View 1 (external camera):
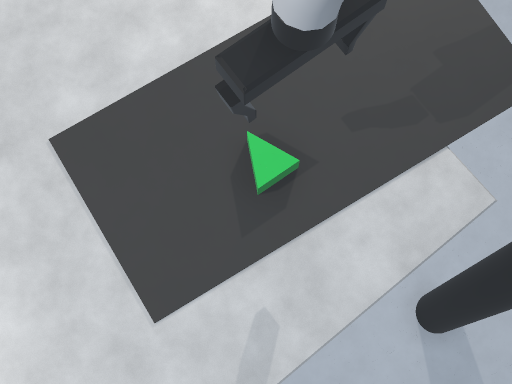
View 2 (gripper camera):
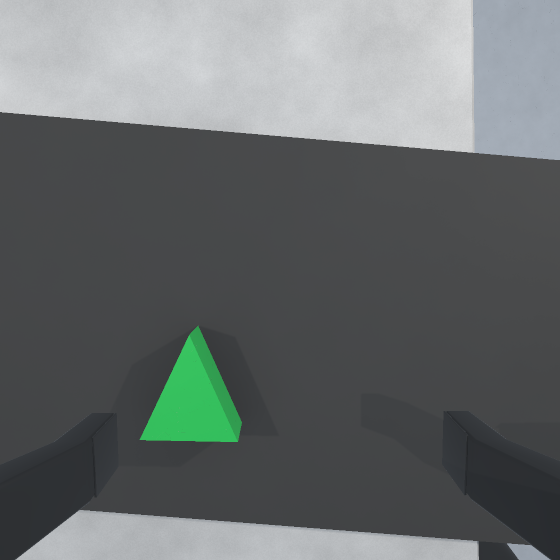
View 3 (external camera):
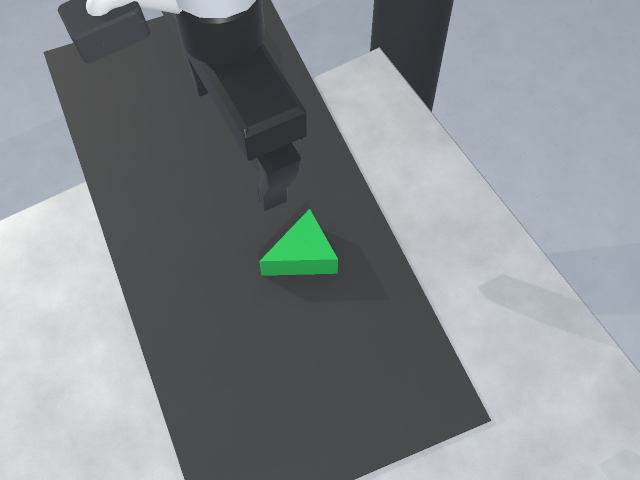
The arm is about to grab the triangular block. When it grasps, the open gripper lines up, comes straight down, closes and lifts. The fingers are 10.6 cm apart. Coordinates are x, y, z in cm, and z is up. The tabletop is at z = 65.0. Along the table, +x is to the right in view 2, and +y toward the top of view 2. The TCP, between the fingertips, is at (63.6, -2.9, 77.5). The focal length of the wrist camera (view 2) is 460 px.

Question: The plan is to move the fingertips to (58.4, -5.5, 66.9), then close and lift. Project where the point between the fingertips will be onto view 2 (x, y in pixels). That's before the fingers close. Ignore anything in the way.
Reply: (188, 401)

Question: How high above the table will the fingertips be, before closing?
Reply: 1.9 cm

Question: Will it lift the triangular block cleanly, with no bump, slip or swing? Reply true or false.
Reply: true
